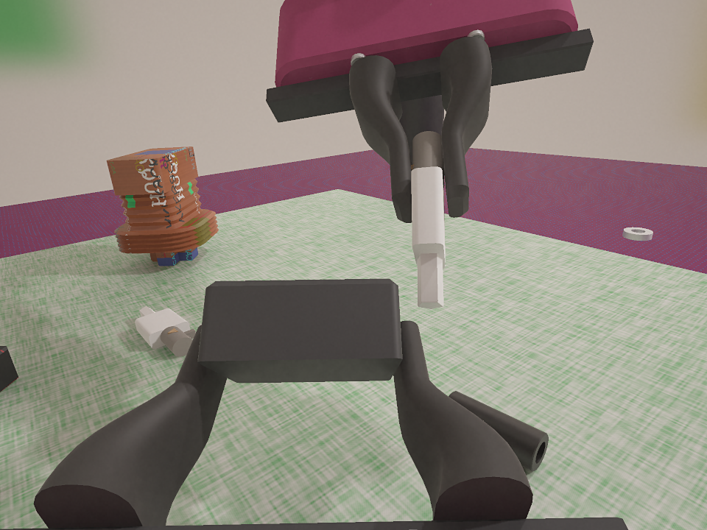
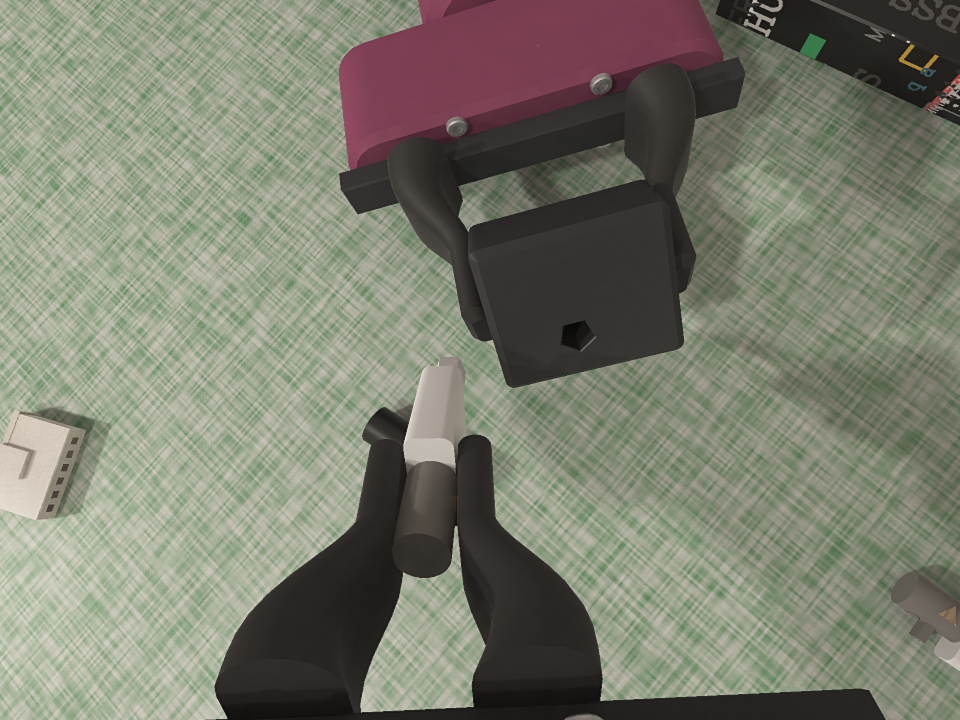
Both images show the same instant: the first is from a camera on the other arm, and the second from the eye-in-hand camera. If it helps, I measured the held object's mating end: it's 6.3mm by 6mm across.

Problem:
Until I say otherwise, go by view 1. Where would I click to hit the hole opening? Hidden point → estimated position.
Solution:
(320, 308)

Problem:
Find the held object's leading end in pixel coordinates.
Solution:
(430, 305)

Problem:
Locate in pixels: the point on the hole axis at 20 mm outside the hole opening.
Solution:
(321, 234)

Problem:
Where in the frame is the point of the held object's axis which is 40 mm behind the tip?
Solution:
(428, 165)

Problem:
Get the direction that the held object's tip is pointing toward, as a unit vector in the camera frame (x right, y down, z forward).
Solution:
[-0.05, 0.93, -0.37]

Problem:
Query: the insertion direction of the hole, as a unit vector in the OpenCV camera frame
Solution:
[0.02, 0.93, -0.37]

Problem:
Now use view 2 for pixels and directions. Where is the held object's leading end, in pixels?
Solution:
(450, 367)

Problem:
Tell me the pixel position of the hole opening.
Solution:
(577, 336)

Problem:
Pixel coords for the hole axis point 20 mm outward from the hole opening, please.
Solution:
(594, 393)

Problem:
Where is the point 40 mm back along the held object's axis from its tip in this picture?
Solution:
(427, 513)

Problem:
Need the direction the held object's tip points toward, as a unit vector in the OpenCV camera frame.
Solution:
[0.04, -0.54, 0.84]

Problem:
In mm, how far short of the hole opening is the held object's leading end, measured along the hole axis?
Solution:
0.4 mm

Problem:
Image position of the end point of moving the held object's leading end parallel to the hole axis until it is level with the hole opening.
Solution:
(450, 366)

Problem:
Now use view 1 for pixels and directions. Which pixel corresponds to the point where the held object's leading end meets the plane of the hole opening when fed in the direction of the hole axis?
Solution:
(430, 306)

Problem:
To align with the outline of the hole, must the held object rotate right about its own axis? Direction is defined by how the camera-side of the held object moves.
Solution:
yes

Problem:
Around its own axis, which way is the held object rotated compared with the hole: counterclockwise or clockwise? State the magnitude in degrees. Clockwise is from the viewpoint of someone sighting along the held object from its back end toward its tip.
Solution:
clockwise, 13°

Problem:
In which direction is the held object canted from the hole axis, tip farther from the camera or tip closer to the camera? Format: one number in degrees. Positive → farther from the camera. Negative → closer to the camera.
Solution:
0

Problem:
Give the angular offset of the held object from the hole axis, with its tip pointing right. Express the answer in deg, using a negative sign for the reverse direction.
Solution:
-4

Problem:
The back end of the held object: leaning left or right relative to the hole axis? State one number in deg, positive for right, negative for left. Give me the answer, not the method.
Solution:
4
